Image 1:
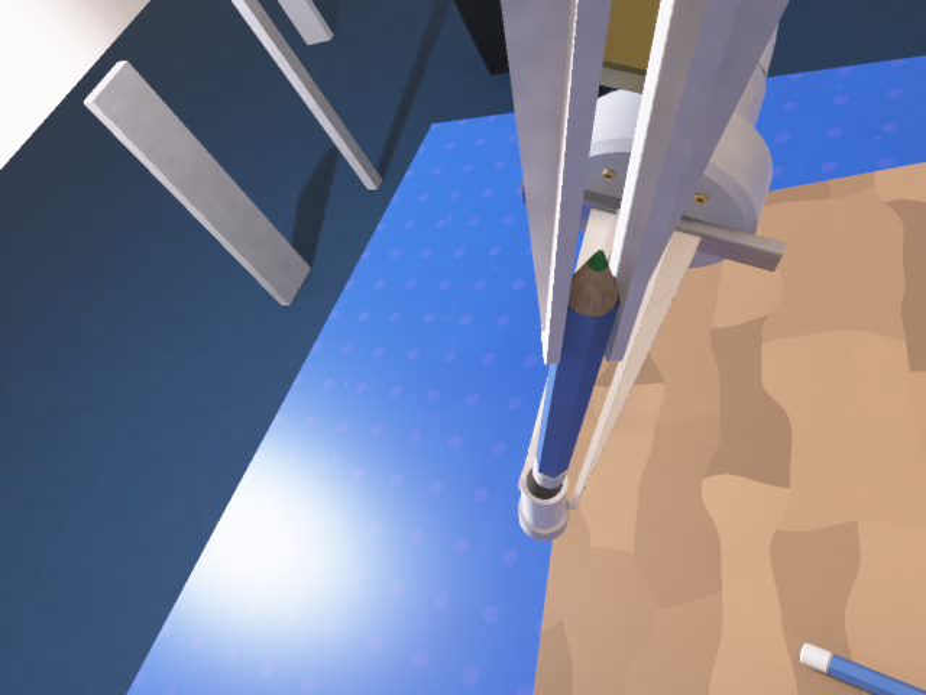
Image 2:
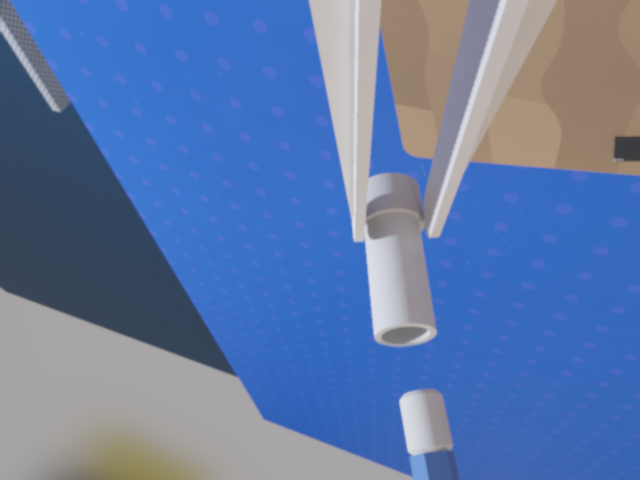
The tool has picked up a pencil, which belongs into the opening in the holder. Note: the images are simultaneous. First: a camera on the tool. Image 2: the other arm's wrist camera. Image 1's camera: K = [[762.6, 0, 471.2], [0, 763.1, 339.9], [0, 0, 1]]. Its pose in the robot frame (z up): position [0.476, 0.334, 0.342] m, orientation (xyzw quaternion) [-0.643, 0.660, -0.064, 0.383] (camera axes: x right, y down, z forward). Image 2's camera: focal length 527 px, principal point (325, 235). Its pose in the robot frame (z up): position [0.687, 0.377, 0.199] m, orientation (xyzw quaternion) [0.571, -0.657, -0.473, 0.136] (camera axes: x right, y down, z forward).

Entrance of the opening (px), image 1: (544, 481)
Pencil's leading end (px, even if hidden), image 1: (549, 473)
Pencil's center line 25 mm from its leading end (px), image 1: (554, 449)
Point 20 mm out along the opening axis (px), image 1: (544, 459)
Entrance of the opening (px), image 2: (405, 335)
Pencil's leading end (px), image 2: (420, 393)
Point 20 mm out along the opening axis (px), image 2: (416, 426)
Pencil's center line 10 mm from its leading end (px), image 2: (429, 441)
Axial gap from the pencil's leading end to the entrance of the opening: 13.0 mm
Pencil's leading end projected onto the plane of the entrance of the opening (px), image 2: (412, 336)
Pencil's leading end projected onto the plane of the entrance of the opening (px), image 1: (548, 486)
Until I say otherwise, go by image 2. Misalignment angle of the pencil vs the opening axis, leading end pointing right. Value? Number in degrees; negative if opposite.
-3
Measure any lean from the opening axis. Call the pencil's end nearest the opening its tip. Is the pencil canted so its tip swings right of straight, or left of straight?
Left
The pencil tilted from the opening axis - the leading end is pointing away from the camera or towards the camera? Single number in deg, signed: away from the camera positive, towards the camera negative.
-3
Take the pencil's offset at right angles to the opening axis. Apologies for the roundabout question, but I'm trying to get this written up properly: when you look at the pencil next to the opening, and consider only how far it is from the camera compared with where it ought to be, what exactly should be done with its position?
Move it closer to the camera
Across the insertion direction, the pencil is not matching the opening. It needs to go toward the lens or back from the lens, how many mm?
Toward the lens, 1.3 mm.
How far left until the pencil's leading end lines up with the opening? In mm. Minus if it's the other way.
+1.6
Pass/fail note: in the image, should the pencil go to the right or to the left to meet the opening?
To the left
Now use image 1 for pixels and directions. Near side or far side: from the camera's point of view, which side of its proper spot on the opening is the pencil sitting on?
Near side
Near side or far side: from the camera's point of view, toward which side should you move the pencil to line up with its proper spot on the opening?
Far side
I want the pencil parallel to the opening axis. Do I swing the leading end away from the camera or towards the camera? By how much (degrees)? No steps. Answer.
4 degrees towards
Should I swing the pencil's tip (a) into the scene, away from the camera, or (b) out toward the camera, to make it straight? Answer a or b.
b
